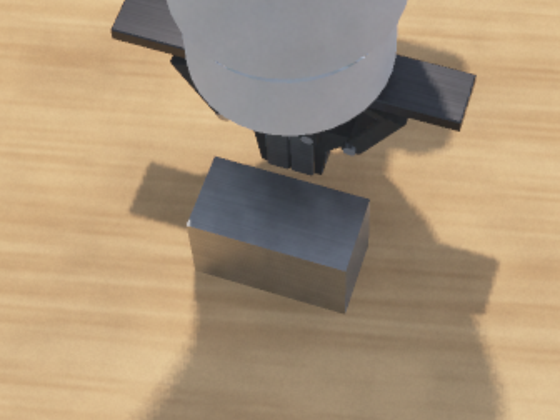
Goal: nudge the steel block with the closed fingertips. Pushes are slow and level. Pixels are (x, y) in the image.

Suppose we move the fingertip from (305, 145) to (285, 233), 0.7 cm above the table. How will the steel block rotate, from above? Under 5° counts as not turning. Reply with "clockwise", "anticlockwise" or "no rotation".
no rotation
